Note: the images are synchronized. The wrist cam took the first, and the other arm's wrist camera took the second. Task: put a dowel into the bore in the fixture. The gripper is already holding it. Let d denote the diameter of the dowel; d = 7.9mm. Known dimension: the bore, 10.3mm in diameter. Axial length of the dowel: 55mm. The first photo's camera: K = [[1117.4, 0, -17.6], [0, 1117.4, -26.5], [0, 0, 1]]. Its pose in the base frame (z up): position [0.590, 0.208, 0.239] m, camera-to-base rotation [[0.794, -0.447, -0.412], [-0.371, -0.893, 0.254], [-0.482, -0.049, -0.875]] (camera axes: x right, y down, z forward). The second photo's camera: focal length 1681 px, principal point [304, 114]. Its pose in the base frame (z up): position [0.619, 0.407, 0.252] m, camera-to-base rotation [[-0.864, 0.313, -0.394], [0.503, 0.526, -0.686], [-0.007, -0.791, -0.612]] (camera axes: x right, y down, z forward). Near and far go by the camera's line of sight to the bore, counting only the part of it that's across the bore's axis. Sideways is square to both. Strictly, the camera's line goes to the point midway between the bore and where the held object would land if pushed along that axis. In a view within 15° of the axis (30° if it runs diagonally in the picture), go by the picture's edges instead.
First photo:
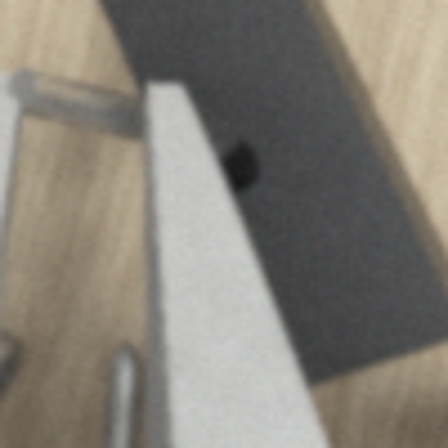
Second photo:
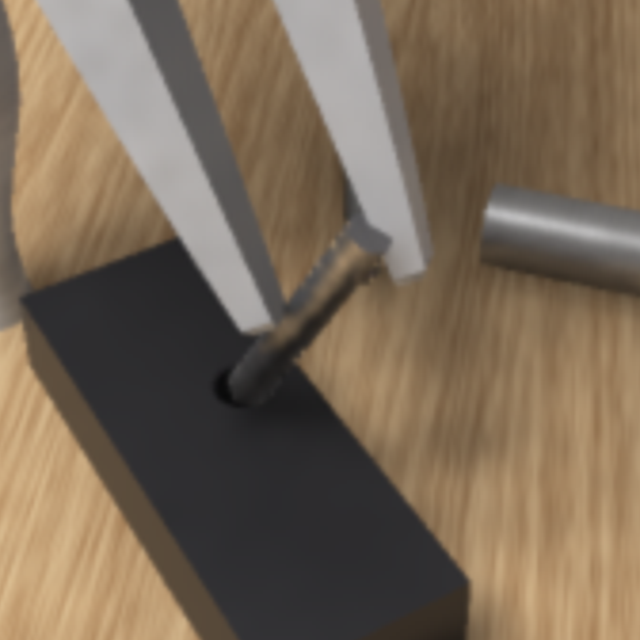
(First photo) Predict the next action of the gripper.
Tilt the dowel's rear end 20° toward the bottom of the picture and 19° nearer to the camera, pivoting on its tip. Shift the dowel 4 mm toward the bottom of the picture and 2 mm further from the camera. Then guide it straight in.
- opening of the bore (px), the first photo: [232, 166]
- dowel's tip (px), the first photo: [233, 142]
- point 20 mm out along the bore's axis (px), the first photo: [201, 177]
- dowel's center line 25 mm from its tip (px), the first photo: [145, 121]
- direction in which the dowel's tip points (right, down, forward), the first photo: [0.78, 0.24, 0.58]
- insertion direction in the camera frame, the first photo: [0.48, 0.05, 0.87]
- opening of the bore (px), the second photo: [241, 384]
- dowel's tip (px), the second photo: [239, 398]
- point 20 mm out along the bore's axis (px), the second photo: [238, 308]
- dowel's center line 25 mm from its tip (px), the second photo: [294, 329]
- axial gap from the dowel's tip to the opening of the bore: 2 mm
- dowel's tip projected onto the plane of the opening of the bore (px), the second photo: [239, 404]
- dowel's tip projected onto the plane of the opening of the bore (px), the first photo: [235, 141]
